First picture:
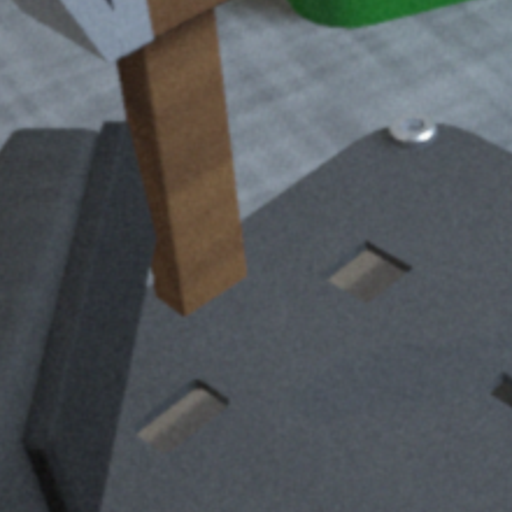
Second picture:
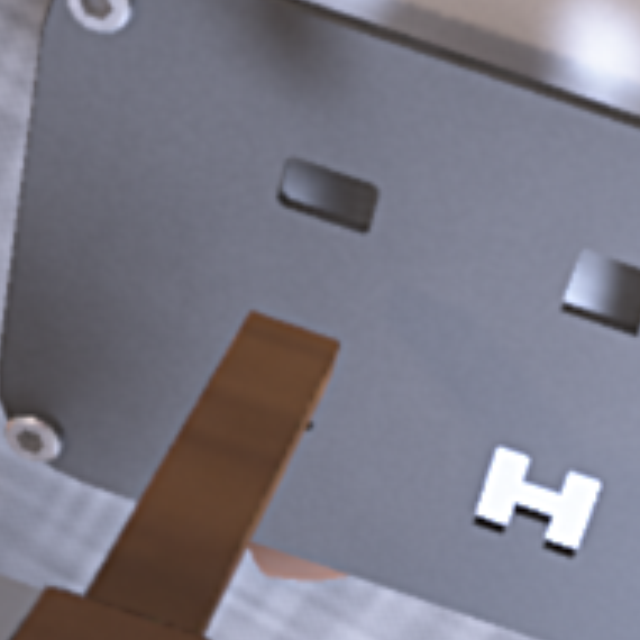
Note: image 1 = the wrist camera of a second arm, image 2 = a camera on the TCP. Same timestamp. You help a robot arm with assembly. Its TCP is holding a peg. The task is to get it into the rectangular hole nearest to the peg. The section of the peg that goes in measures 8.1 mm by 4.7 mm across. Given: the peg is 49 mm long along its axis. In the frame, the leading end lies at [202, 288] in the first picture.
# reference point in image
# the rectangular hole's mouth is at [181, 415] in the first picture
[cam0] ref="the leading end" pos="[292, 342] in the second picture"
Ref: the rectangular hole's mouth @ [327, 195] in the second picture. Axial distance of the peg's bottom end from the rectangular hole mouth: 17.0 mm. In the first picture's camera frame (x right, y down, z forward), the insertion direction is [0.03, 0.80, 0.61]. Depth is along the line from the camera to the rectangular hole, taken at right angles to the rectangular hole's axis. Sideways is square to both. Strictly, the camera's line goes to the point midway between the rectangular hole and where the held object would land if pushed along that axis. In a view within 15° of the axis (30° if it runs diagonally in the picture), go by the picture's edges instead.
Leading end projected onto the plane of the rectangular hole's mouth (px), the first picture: [225, 407]
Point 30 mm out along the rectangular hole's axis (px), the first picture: [131, 195]
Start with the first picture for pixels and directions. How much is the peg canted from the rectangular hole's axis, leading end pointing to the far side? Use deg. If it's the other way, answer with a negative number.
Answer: 0
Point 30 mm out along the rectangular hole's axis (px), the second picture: [192, 400]
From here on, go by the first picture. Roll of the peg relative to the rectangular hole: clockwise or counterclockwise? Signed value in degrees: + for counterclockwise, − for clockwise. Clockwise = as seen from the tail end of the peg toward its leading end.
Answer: -2
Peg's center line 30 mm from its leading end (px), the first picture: [165, 33]
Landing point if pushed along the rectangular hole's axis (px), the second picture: [358, 232]
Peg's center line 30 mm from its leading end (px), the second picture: [145, 615]
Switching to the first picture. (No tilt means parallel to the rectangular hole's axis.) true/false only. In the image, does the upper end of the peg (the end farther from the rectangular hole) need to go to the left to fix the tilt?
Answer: true
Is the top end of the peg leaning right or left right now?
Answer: Right
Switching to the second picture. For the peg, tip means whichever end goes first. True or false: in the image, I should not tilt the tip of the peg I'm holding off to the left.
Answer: True
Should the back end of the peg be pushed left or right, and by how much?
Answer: Left, 2°
